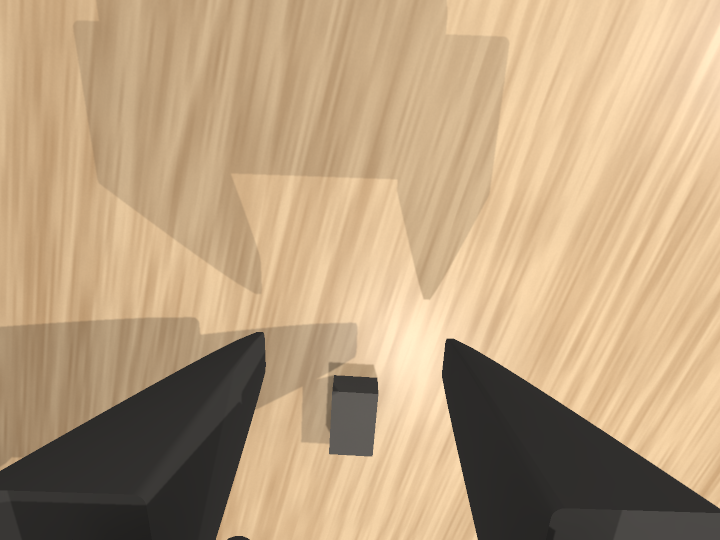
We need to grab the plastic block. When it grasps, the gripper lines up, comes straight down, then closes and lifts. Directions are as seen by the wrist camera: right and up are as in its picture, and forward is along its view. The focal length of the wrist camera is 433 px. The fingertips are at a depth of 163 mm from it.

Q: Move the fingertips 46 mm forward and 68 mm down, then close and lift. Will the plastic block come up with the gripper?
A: No

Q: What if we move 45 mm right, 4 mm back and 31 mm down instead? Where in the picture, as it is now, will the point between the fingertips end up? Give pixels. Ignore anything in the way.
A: (478, 439)

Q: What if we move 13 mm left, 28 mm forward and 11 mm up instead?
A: (325, 317)

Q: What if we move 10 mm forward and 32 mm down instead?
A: (354, 428)
